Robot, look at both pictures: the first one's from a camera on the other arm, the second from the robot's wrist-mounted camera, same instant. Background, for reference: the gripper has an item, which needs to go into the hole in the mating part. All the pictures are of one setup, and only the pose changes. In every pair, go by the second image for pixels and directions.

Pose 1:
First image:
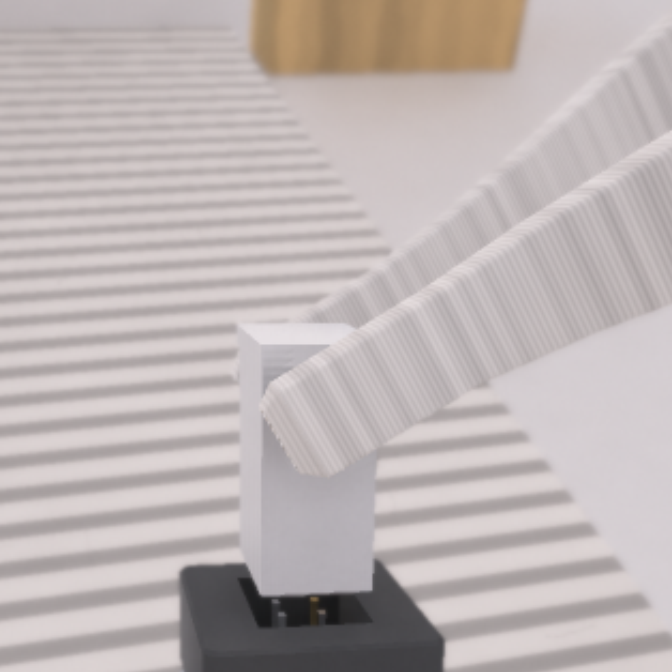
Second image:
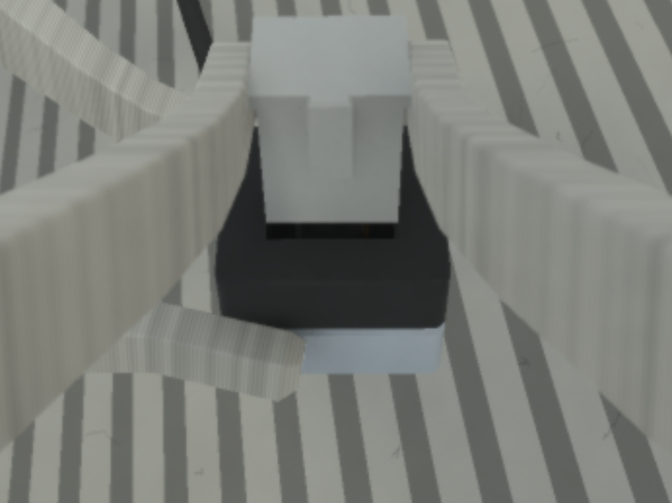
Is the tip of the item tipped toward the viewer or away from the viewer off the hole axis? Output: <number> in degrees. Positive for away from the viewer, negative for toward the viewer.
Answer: 0
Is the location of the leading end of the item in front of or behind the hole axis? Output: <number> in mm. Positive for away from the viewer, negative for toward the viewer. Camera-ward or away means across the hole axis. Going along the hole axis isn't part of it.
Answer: 0
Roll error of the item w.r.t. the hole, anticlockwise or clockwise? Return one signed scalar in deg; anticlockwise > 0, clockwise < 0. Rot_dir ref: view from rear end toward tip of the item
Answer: 0

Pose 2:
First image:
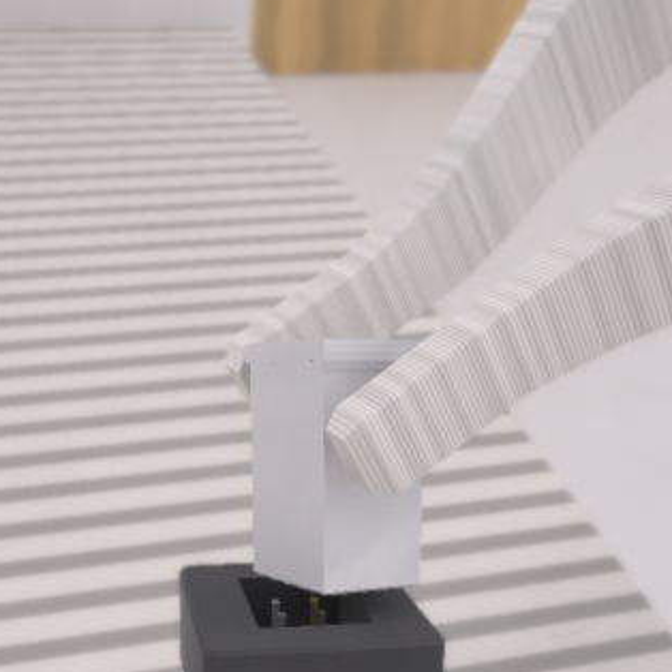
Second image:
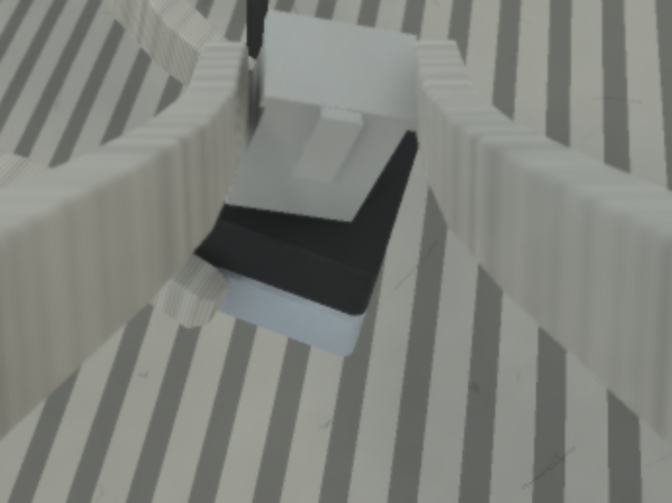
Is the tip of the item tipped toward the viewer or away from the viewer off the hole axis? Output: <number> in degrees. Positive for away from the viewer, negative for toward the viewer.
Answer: 2
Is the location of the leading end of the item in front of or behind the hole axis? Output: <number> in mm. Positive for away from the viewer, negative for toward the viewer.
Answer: -3
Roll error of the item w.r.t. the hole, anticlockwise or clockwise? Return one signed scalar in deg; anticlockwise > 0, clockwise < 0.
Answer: 18

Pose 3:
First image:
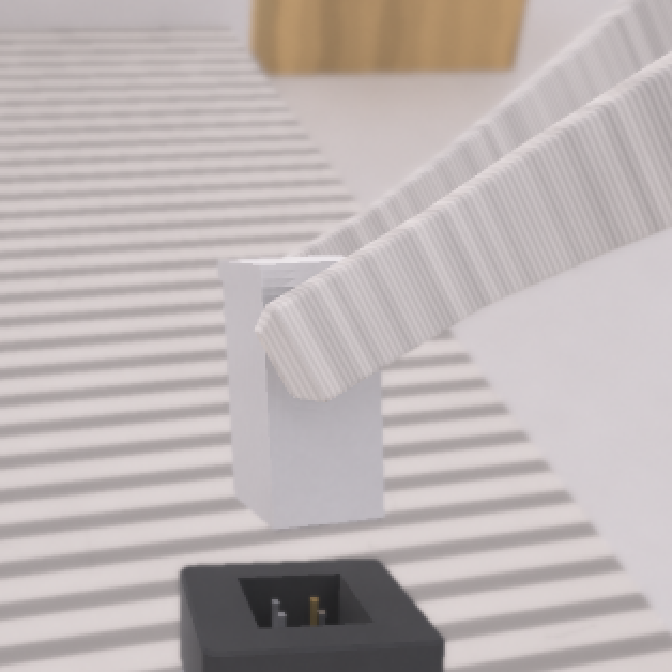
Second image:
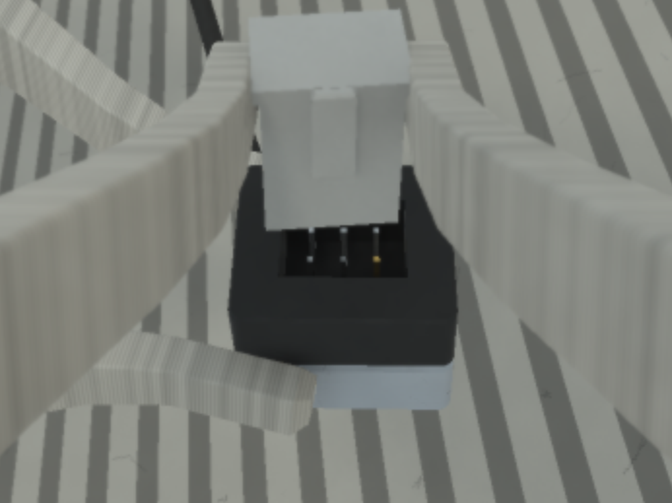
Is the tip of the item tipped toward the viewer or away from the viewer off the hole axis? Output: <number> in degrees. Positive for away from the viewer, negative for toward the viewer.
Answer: -3
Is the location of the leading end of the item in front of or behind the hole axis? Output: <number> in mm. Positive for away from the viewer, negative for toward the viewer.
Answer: 0
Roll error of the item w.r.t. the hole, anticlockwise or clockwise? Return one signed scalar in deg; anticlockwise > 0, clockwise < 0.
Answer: 6

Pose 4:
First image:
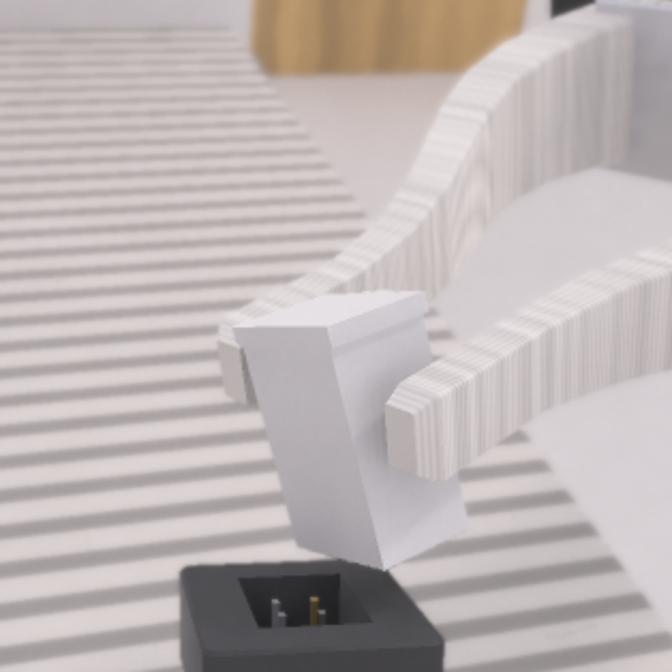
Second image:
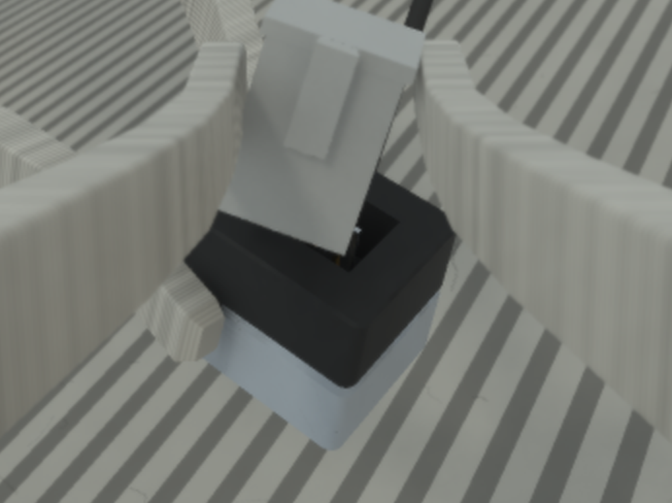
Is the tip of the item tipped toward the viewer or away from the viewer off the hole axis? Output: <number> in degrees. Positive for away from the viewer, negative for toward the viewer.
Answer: -14
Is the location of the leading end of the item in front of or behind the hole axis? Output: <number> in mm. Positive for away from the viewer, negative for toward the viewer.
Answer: -7
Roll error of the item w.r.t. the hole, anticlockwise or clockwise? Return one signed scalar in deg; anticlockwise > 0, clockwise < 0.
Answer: 23

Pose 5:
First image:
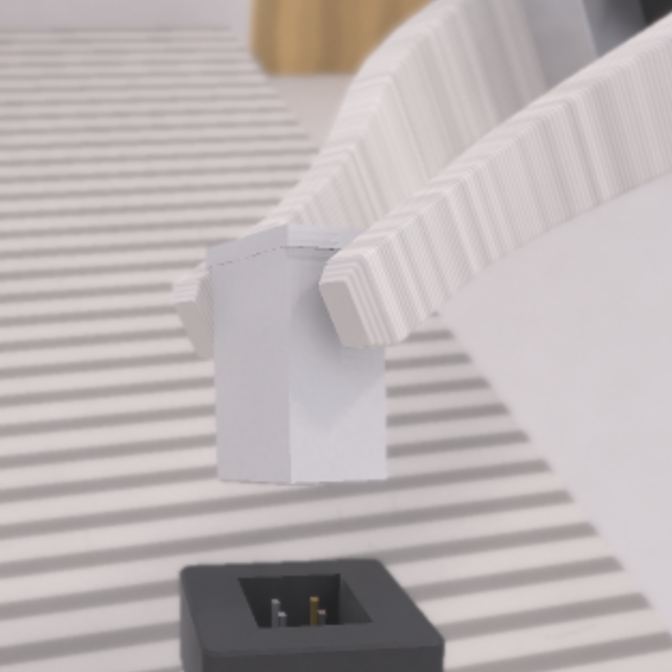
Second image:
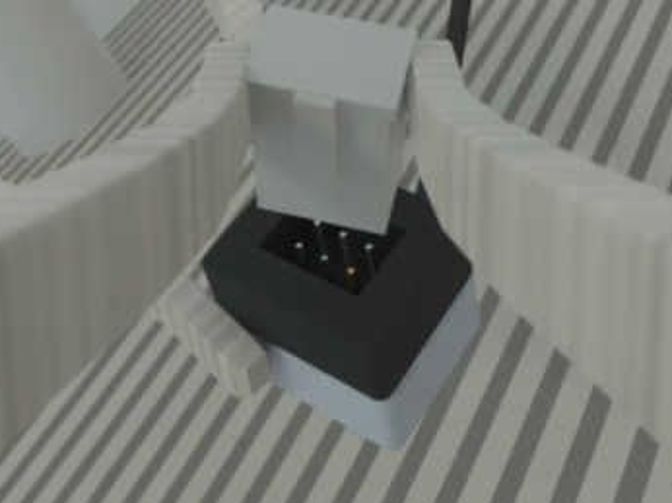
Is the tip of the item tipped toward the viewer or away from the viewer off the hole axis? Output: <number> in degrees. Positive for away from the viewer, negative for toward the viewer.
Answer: 8
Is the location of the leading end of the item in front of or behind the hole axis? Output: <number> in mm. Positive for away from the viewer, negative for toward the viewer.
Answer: -2
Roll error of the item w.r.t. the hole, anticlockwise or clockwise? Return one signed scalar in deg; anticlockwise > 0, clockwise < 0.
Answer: 20
